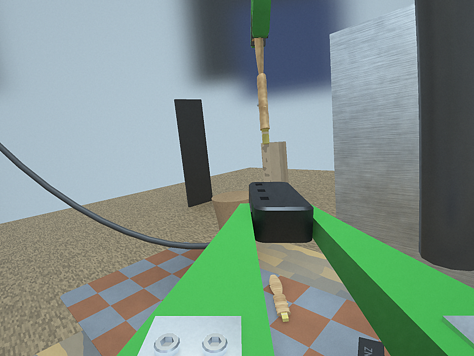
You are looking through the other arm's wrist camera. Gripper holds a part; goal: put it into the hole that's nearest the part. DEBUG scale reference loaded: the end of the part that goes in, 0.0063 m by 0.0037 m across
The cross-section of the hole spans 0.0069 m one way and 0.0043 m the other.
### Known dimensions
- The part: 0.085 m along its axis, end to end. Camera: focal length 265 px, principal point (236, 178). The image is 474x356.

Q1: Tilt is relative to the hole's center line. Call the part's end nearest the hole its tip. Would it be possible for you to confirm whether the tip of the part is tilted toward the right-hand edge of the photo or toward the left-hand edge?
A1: It is tilted toward the right-hand edge.
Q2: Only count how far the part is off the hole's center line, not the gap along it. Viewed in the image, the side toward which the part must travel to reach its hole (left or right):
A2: Left
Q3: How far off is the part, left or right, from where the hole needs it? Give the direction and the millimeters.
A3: 4 mm right
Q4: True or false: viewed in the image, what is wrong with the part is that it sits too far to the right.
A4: True
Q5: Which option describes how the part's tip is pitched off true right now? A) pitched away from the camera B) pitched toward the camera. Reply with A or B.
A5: B
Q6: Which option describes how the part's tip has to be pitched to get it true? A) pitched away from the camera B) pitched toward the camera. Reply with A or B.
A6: A
